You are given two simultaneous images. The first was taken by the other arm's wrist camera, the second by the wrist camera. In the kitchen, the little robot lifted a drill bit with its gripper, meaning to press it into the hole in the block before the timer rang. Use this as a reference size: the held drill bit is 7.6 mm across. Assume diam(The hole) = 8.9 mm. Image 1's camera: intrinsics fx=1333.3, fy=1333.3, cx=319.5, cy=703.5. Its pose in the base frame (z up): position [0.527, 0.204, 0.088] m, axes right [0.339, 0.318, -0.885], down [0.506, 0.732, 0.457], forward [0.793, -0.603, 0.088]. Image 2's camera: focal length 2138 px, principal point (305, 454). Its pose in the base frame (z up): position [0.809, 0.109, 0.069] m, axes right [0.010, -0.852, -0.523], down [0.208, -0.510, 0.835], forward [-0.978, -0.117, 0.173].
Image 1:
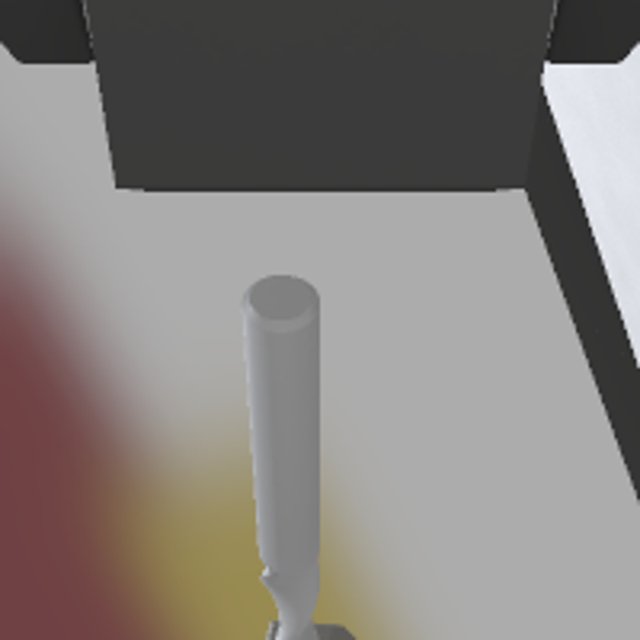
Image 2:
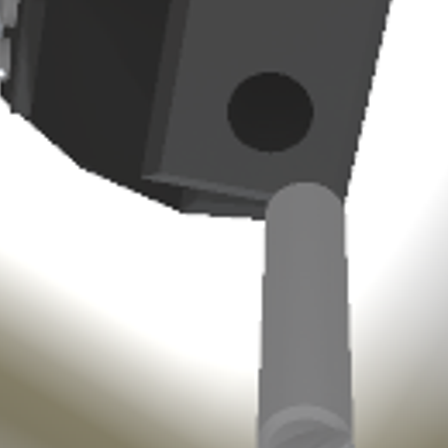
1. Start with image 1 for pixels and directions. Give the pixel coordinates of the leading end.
(280, 297)

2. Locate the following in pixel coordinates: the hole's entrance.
(266, 102)

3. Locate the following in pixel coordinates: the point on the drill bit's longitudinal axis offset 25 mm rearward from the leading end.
(286, 464)

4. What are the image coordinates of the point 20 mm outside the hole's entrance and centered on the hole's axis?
(273, 293)

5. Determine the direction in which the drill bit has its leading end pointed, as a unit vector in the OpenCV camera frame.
[0.00, -0.49, -0.87]

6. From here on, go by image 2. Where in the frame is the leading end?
(305, 215)

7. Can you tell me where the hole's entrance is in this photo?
(270, 112)

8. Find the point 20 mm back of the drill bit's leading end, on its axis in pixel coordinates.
(305, 317)

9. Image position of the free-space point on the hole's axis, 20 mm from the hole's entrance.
(267, 195)

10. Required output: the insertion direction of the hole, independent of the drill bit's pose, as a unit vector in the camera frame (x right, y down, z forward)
[0.00, -0.53, 0.85]

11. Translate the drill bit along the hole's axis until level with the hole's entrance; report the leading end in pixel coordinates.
(305, 114)

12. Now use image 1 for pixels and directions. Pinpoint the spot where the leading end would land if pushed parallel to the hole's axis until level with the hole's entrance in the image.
(273, 73)

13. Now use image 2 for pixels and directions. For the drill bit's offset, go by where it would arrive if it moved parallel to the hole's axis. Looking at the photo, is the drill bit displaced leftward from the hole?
No

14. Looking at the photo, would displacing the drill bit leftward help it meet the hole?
Yes

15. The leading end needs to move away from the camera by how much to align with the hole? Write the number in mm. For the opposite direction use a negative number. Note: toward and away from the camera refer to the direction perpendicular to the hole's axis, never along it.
0
